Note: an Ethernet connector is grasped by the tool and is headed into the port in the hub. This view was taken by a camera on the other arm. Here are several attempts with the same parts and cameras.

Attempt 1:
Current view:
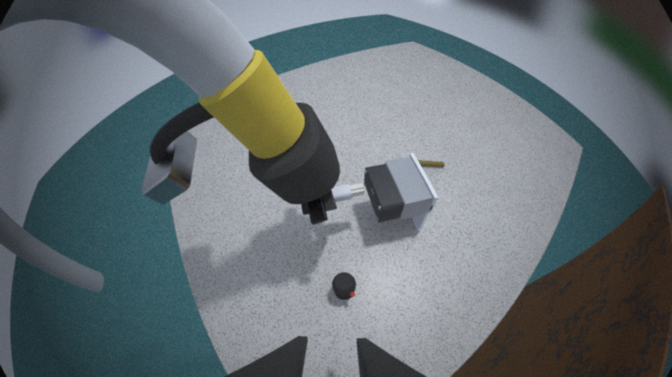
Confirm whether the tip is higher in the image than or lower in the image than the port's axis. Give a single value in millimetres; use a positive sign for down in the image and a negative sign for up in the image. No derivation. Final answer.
-4.7

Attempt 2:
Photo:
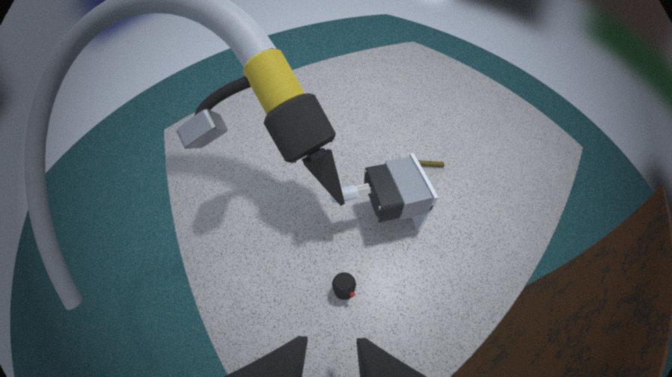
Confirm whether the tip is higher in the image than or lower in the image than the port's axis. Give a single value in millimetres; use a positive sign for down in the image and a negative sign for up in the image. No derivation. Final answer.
-3.9

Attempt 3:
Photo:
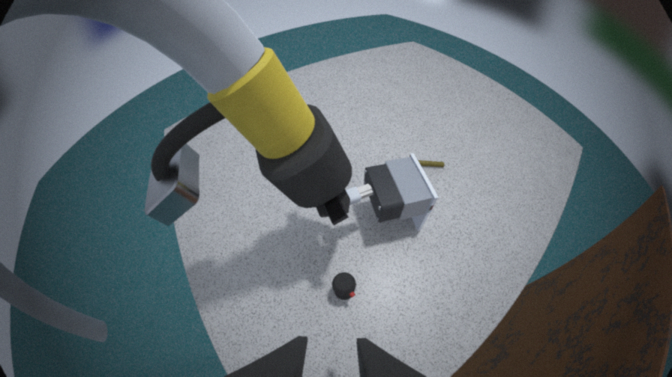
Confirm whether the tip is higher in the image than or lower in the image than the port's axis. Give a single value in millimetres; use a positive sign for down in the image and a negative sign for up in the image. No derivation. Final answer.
-2.5

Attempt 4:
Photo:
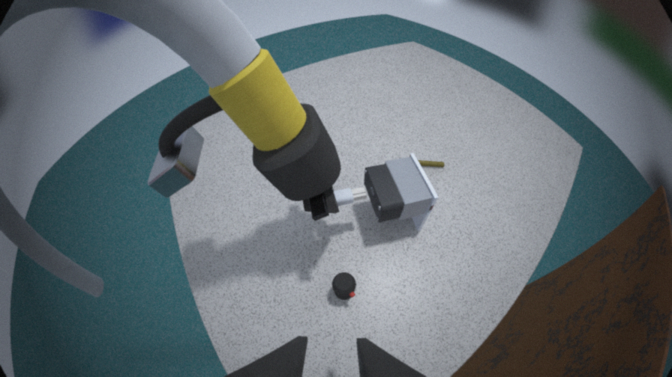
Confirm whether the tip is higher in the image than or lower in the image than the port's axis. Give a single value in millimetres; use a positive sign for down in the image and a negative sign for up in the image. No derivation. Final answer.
0.0

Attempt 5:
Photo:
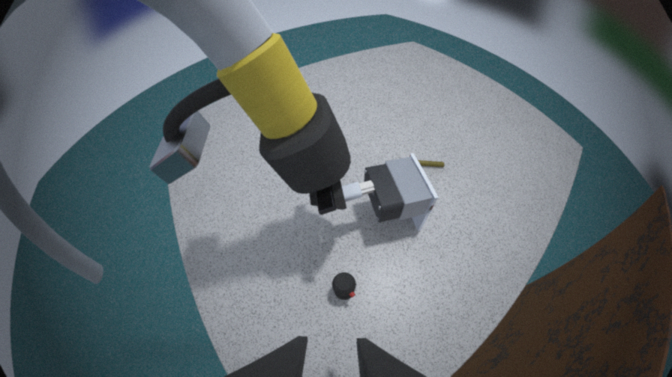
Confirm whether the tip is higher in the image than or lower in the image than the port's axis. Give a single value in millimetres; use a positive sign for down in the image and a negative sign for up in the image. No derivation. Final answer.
-5.4

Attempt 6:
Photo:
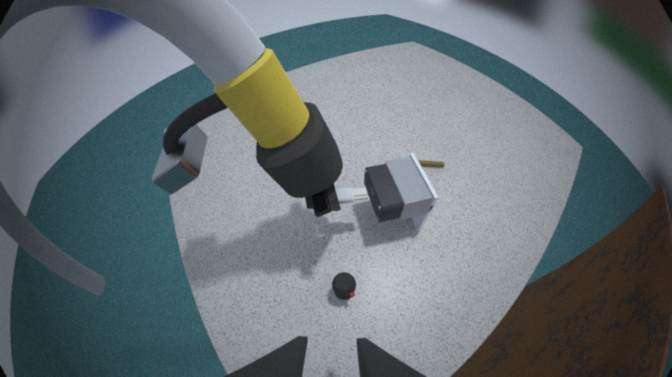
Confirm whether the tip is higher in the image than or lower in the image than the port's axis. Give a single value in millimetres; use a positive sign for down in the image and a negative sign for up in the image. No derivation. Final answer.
+1.1
